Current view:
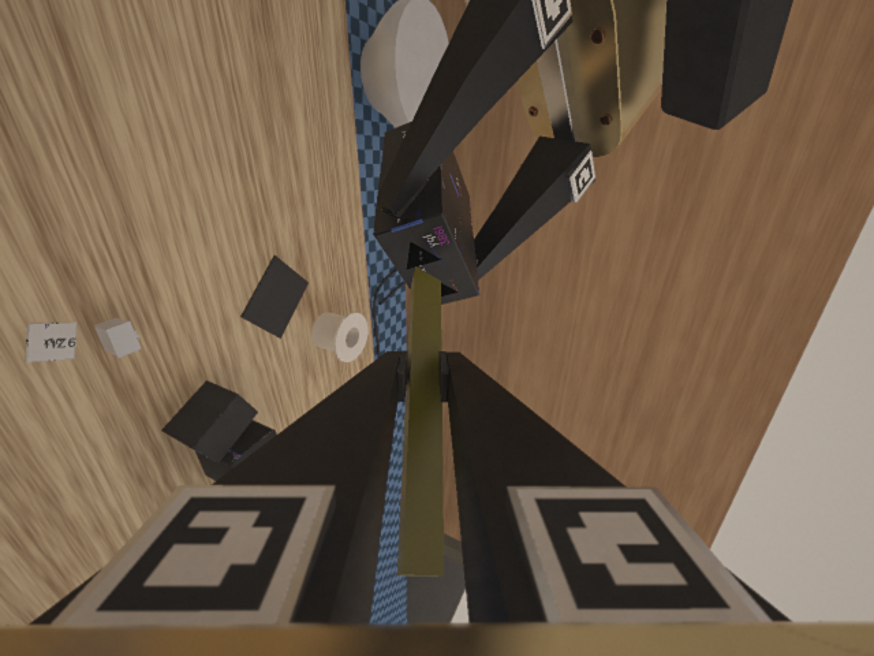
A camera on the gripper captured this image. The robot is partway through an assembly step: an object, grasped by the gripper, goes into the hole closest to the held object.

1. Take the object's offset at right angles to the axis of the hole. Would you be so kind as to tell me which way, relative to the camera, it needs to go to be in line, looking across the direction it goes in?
Toward the camera

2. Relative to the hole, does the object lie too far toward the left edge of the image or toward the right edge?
It lies too far toward the right edge.

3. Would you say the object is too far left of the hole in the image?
No
